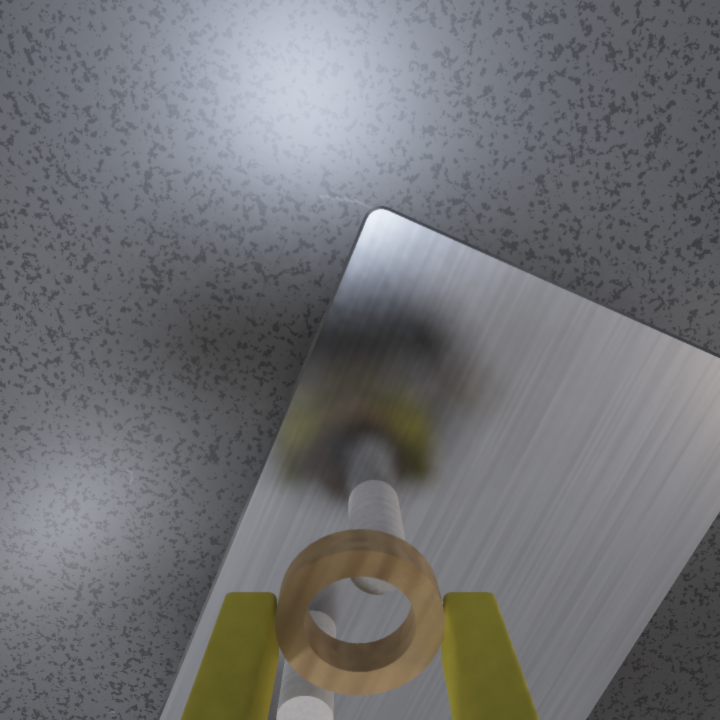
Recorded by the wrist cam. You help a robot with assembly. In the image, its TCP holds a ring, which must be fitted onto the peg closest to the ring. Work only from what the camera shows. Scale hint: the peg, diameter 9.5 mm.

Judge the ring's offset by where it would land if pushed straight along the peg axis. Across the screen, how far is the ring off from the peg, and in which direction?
3.2 mm to the left
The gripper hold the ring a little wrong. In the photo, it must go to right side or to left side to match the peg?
Right side
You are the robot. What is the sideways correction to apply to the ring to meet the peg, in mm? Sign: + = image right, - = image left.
+3.2 mm
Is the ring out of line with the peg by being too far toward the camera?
No
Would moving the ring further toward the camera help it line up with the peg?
Yes
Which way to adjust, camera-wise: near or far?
Near.
